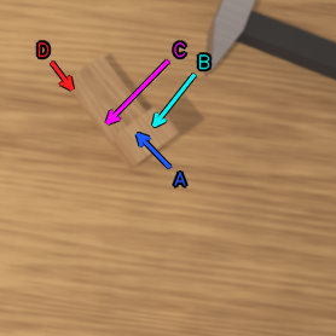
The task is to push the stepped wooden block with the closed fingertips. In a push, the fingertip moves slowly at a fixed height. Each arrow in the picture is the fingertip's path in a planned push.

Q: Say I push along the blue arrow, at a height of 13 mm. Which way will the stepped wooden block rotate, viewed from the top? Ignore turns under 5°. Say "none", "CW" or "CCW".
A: none
